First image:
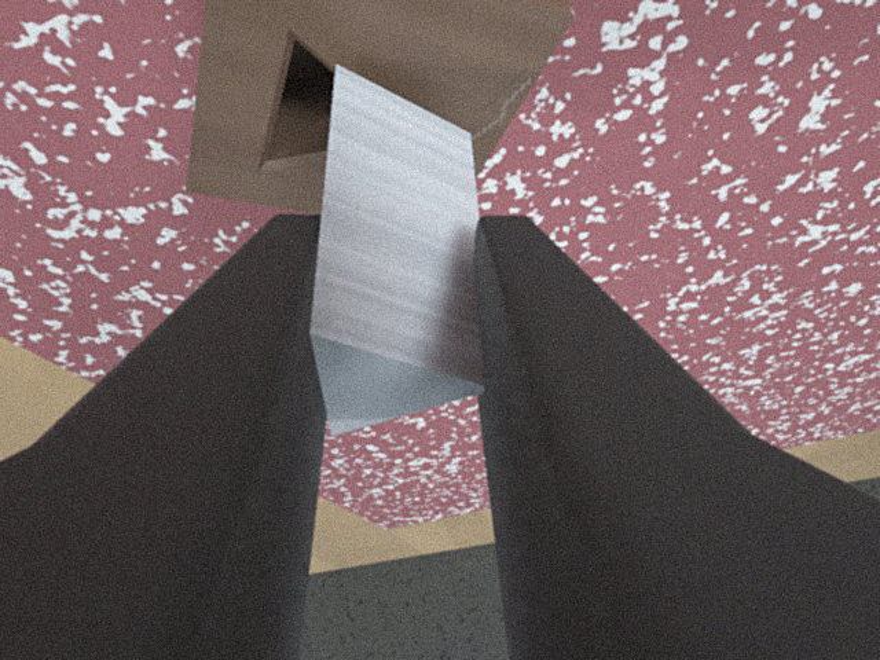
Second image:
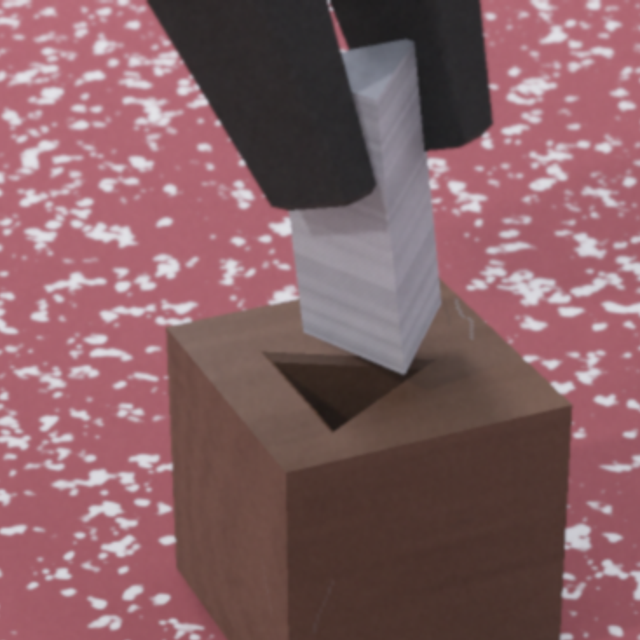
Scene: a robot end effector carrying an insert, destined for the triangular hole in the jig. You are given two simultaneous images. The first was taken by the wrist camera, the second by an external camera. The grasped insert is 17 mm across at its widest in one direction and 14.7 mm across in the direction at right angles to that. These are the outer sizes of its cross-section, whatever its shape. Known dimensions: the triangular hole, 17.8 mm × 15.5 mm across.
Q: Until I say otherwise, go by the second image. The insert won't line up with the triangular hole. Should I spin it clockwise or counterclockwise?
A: Spin it 19.5° clockwise.

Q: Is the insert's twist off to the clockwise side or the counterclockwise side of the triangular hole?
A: counterclockwise

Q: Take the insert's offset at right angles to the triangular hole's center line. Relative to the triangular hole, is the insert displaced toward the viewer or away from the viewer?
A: Away from the viewer

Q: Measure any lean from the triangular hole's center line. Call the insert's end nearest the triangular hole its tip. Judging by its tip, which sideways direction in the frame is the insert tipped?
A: Right

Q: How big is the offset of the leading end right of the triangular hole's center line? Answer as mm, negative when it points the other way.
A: 4.7

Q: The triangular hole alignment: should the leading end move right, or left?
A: Left

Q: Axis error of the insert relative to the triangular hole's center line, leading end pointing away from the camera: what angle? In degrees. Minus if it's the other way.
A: 0.3
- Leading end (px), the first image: [385, 132]
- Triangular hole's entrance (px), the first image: [323, 121]
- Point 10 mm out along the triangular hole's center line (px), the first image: [324, 183]
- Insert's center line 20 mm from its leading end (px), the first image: [383, 263]
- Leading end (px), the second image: [382, 336]
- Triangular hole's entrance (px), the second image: [342, 380]
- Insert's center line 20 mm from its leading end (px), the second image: [366, 182]
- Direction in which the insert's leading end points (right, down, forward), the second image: [0.11, 0.85, 0.52]
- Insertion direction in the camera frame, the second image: [0.01, 0.85, 0.52]
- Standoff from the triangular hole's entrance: 3.0 mm
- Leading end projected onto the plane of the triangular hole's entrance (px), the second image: [382, 358]
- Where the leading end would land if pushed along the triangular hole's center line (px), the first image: [384, 115]
